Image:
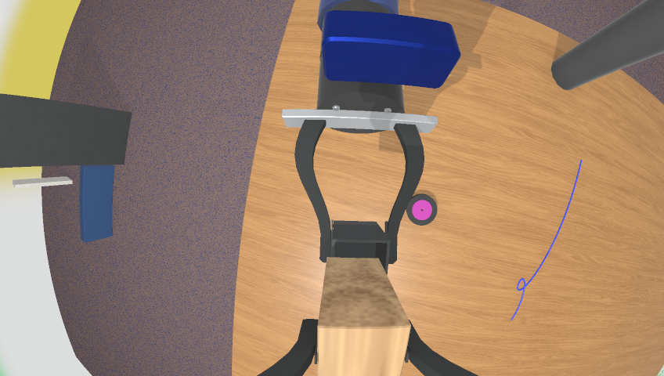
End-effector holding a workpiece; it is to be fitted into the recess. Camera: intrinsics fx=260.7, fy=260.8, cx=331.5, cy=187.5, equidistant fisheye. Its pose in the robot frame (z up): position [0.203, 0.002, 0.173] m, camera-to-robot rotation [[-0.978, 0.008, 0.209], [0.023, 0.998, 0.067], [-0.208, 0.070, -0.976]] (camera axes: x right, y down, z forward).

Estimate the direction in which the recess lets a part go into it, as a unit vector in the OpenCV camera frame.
[0.02, -0.07, 1.00]

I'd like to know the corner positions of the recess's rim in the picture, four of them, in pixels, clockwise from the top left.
[334, 241], [387, 243], [383, 290], [333, 289]

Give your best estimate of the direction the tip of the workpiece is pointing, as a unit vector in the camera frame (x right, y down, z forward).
[0.02, -0.05, 1.00]

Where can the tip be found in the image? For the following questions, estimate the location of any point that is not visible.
[351, 281]

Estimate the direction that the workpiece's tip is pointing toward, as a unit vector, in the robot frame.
[0.19, 0.02, -0.98]

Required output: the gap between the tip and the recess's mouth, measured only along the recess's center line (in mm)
2

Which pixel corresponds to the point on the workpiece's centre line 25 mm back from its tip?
[354, 300]

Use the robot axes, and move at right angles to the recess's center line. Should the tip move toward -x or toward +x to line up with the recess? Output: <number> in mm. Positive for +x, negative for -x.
-5

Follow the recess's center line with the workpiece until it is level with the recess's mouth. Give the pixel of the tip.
[351, 279]

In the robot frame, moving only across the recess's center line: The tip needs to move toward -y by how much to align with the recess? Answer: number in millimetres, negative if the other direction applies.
8

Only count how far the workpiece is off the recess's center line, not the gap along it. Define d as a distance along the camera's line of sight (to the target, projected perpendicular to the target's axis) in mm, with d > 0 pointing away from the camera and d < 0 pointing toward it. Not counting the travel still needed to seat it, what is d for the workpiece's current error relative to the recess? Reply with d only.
7

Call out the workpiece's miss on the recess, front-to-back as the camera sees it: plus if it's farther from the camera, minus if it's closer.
+7 mm

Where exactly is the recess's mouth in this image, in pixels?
[359, 267]
